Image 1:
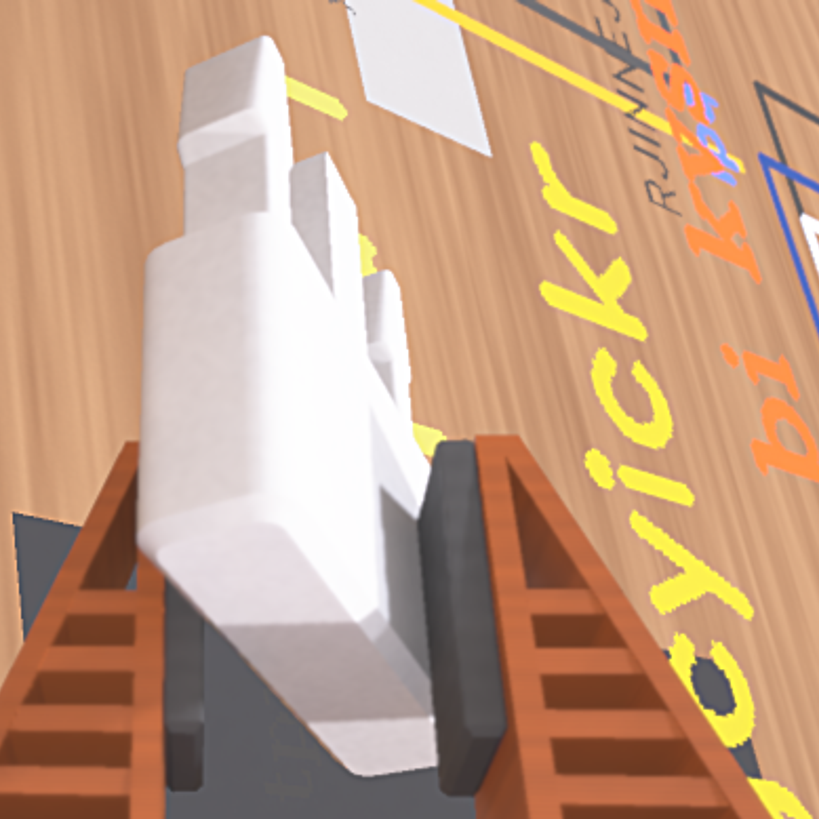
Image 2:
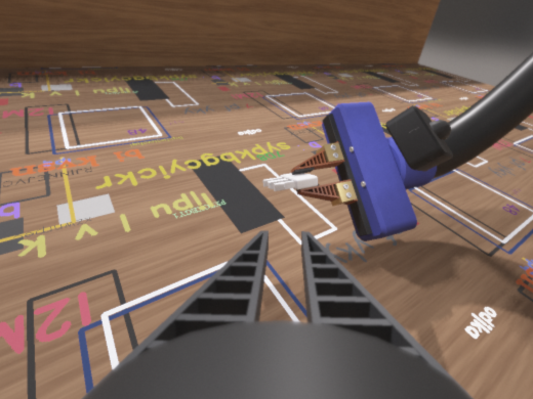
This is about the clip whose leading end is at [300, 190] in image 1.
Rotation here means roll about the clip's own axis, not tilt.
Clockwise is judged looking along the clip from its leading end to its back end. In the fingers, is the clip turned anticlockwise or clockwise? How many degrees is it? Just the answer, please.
25° clockwise

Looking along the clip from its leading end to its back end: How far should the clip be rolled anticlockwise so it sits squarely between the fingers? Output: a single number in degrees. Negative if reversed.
+25

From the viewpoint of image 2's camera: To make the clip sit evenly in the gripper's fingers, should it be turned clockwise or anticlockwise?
Anticlockwise
